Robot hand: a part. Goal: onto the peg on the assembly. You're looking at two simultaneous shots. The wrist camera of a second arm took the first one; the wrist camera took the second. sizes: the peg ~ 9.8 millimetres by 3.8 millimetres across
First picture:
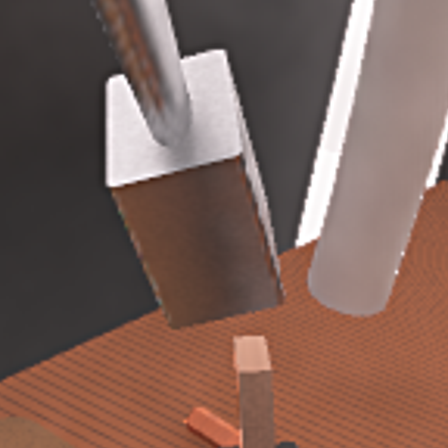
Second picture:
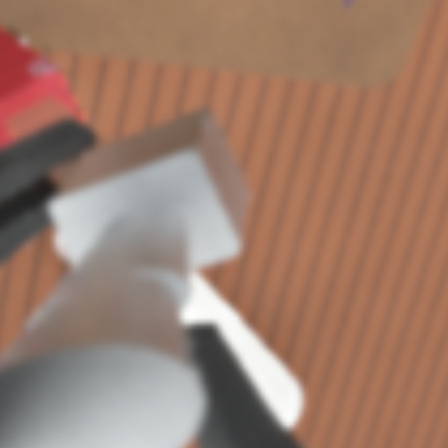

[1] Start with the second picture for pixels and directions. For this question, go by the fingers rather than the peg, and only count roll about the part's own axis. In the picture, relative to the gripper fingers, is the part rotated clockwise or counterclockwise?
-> It's rotated counterclockwise.
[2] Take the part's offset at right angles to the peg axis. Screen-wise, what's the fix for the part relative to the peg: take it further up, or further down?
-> Take it further down on the screen.
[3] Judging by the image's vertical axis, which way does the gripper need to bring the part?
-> Down
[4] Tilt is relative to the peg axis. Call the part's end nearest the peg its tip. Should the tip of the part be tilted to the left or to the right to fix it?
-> The tip should be tilted to the left.
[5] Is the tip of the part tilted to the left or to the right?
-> The tip is tilted to the right.
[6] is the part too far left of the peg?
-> no
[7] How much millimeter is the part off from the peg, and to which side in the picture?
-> 3.8 mm to the right
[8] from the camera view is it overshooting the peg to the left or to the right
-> to the right
